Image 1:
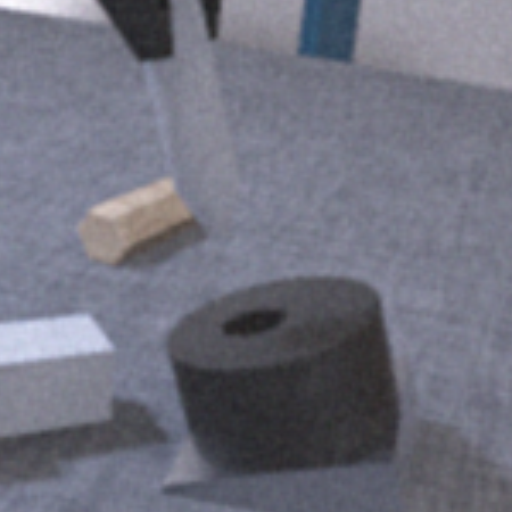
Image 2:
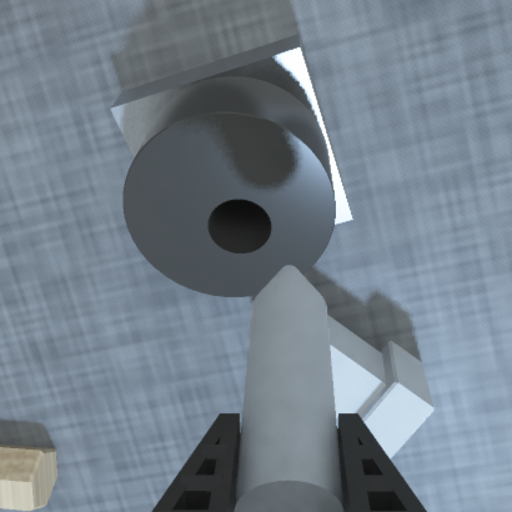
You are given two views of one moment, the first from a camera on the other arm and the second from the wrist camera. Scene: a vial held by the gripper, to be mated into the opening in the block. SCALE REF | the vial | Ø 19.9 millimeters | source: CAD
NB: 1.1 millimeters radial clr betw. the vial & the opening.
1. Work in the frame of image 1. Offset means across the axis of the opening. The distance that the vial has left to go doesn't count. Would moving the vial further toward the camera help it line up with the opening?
No
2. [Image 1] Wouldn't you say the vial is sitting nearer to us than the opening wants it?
Yes
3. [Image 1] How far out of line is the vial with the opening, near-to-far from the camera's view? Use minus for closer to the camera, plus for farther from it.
-17.7 mm
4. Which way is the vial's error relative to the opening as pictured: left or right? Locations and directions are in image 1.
Left
